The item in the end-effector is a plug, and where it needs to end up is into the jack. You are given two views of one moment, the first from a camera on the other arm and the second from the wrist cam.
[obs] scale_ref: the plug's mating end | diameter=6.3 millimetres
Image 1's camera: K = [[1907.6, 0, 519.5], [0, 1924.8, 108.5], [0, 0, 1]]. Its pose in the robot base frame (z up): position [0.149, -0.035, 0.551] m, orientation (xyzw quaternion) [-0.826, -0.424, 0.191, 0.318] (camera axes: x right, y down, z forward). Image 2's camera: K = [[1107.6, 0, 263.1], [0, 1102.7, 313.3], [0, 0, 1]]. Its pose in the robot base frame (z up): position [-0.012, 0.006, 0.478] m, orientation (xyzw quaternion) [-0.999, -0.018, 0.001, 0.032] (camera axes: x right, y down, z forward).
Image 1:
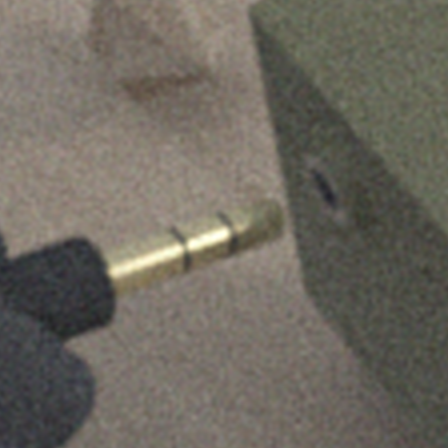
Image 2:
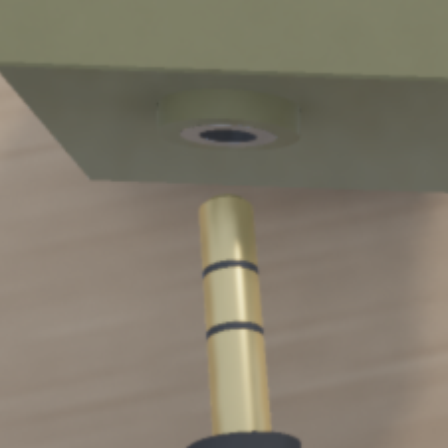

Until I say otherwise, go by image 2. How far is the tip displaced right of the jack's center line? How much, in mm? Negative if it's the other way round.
0.0

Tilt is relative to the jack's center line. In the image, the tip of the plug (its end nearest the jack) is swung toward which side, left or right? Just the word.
left

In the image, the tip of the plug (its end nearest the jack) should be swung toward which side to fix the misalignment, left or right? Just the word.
right

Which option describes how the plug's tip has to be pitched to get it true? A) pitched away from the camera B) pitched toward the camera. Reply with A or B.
B

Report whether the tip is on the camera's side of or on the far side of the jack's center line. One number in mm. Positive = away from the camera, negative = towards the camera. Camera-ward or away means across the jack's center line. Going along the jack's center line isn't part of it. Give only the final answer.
0.1
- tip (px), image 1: (276, 216)
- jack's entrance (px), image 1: (325, 189)
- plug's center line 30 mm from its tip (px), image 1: (89, 281)
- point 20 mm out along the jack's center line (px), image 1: (200, 256)
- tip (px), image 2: (225, 203)
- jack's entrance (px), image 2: (228, 135)
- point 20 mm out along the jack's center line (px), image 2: (221, 304)
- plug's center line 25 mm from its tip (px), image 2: (240, 404)
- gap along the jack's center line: 8.0 mm
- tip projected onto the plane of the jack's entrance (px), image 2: (228, 136)
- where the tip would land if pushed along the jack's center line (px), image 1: (325, 190)

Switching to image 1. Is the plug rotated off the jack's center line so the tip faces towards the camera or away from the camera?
away

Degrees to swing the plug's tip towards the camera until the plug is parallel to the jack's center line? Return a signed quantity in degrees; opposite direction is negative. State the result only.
20
